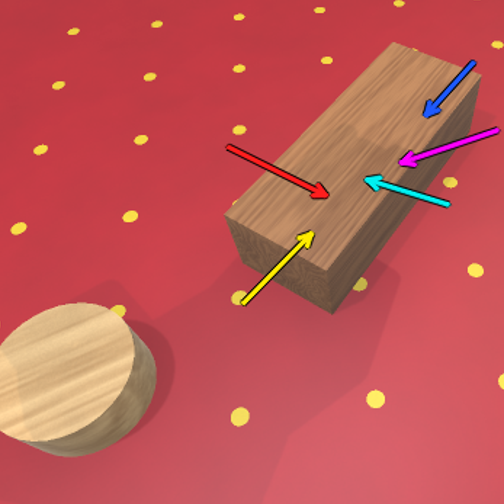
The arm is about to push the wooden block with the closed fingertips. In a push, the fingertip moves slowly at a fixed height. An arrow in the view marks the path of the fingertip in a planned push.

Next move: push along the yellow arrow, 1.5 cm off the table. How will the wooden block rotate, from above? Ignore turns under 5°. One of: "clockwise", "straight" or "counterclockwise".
straight
